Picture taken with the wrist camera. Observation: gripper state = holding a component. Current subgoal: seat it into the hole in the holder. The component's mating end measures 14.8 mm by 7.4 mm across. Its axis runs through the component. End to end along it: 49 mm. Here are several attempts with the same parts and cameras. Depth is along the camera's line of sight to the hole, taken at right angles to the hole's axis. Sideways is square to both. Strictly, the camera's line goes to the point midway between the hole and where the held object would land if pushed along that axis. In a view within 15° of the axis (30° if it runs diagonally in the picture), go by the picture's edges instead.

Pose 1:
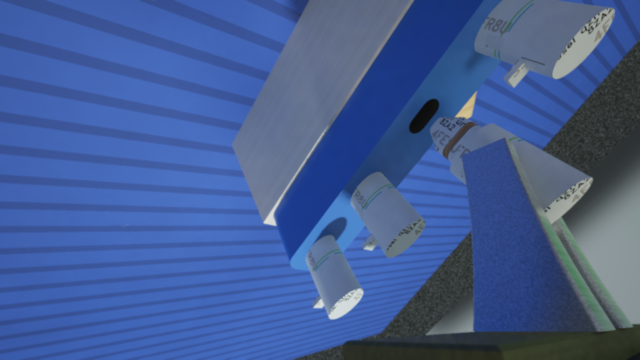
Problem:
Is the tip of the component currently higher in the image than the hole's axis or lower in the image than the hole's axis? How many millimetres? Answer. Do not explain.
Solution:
0 mm

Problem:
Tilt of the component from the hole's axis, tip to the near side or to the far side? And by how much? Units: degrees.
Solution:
0°

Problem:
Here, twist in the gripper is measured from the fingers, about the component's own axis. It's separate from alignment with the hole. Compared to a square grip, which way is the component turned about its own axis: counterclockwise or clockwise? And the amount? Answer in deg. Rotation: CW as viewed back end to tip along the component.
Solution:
0°

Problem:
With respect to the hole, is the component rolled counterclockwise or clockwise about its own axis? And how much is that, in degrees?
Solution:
0°

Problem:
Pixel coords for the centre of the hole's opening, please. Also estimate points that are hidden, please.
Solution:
(423, 116)

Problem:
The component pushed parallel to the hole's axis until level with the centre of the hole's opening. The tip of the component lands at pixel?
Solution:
(423, 116)

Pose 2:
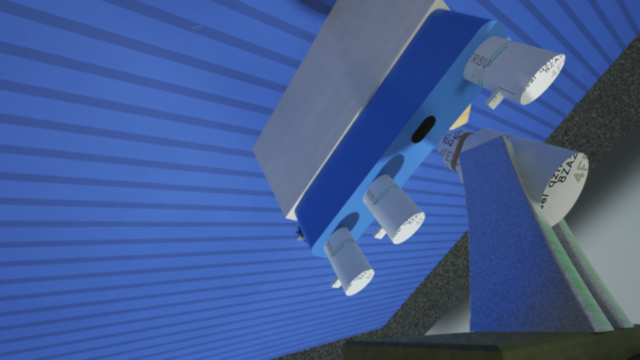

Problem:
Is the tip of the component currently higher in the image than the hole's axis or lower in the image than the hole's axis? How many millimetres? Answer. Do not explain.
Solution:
0 mm

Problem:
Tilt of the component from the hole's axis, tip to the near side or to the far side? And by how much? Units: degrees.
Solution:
16° to the far side

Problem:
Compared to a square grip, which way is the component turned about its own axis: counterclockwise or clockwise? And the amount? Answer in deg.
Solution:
18° counterclockwise

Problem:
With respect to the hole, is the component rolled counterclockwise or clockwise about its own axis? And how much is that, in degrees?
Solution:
19° counterclockwise

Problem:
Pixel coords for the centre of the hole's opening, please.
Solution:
(423, 129)

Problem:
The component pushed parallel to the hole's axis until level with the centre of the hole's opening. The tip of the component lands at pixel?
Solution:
(406, 116)

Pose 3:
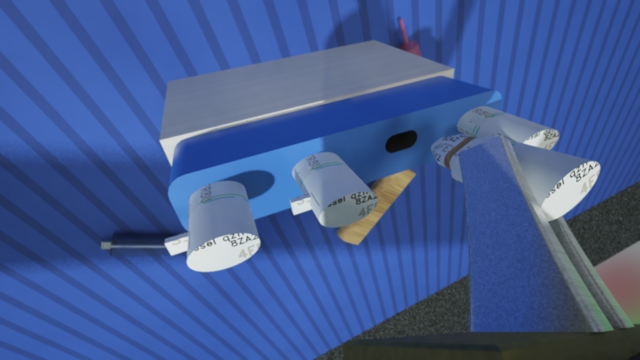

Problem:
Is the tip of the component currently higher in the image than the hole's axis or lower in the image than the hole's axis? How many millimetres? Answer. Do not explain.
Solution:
6 mm higher

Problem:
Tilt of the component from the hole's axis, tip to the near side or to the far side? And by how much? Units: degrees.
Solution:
6° to the far side

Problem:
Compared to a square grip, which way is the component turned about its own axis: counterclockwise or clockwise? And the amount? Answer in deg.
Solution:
27° clockwise

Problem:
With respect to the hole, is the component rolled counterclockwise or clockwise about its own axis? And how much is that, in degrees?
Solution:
24° counterclockwise

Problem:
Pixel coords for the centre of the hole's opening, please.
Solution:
(401, 141)

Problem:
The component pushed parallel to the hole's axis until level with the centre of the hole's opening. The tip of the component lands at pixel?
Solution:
(418, 133)

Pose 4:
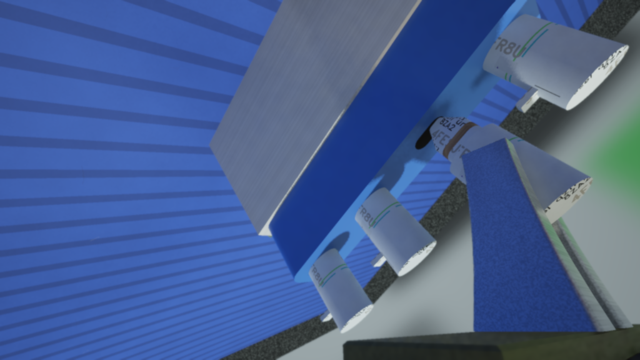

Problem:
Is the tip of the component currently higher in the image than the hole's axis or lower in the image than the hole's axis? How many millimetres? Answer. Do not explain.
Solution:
4 mm higher

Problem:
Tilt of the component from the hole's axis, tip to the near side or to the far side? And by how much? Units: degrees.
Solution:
10° to the far side

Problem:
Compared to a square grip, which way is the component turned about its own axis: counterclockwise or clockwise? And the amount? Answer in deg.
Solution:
0°

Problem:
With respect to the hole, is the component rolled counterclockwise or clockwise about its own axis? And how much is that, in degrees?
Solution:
0°

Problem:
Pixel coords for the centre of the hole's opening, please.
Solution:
(429, 133)

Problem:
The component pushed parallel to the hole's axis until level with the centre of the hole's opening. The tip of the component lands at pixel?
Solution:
(433, 122)

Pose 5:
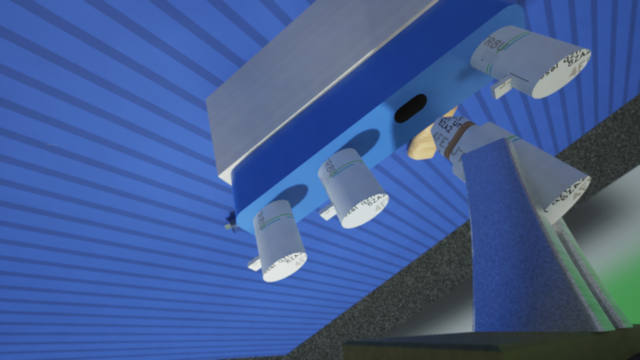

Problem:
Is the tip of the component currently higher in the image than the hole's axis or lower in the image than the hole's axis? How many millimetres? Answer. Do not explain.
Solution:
2 mm higher

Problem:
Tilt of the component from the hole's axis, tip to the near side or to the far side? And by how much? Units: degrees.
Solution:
1° to the near side

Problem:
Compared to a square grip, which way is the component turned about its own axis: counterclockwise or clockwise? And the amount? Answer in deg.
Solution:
13° counterclockwise

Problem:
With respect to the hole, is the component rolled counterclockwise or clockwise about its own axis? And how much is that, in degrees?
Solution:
33° counterclockwise

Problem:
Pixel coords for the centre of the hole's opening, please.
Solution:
(410, 108)

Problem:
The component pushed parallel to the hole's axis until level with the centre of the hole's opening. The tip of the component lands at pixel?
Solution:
(414, 106)

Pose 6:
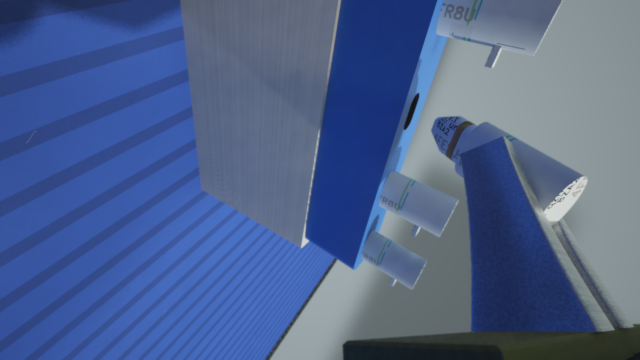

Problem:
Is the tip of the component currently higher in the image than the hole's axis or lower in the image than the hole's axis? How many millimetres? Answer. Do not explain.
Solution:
2 mm lower

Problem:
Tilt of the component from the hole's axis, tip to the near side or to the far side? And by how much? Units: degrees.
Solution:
31° to the far side

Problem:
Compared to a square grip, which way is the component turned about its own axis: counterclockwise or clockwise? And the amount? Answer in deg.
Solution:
29° counterclockwise

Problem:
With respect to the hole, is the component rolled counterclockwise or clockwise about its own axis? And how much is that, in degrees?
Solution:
2° counterclockwise

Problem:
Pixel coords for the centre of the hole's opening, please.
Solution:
(411, 111)

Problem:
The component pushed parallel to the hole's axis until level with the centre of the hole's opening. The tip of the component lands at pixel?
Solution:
(408, 115)

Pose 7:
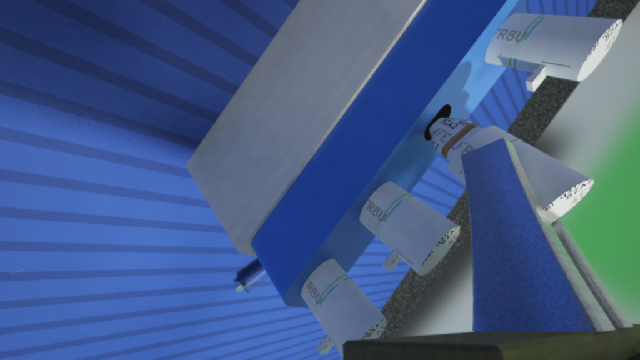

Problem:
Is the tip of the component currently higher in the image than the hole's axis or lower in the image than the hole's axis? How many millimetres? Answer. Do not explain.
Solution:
1 mm lower

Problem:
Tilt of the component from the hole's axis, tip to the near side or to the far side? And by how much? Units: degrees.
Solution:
8° to the far side

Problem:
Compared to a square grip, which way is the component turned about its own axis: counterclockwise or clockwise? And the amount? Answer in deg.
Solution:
13° clockwise

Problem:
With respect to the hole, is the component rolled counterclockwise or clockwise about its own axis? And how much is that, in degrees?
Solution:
2° clockwise

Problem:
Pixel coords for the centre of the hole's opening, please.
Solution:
(437, 122)

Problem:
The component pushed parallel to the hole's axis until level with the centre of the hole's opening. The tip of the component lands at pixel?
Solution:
(434, 124)

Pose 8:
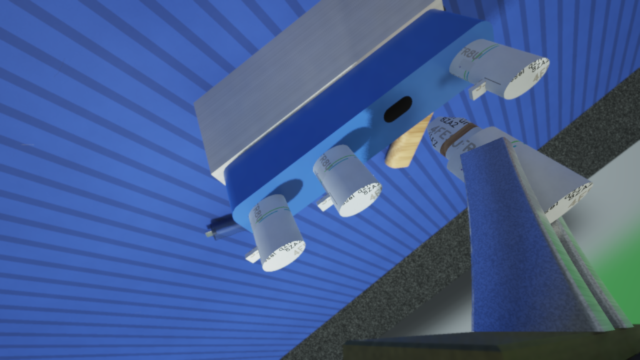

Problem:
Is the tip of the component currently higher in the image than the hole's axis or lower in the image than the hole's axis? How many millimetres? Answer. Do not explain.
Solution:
4 mm higher

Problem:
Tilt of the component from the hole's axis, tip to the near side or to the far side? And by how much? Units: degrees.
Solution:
3° to the near side

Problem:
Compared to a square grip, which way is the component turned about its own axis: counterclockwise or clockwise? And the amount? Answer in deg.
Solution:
22° clockwise

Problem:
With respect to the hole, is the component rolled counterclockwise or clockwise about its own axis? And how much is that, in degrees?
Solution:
2° counterclockwise

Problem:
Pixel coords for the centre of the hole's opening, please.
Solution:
(398, 109)

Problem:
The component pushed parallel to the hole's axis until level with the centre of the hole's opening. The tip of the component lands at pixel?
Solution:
(394, 96)
